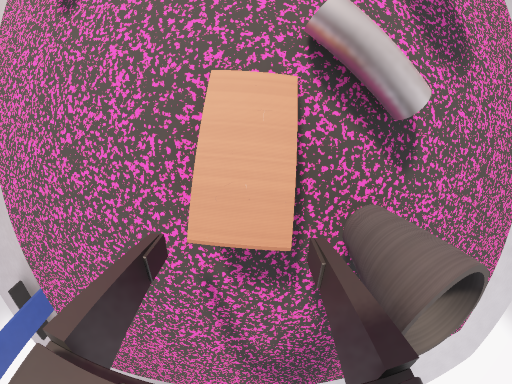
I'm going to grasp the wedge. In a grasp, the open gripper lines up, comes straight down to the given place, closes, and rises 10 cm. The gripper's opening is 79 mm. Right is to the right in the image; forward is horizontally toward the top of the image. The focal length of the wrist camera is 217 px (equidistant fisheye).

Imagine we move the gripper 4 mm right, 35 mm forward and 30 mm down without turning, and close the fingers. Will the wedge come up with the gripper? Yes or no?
Yes

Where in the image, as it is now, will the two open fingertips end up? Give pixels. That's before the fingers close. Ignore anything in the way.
[181, 171] and [307, 173]

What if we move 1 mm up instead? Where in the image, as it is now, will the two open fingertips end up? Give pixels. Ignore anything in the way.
[166, 245] and [308, 250]

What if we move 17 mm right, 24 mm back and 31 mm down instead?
[208, 252] and [317, 253]
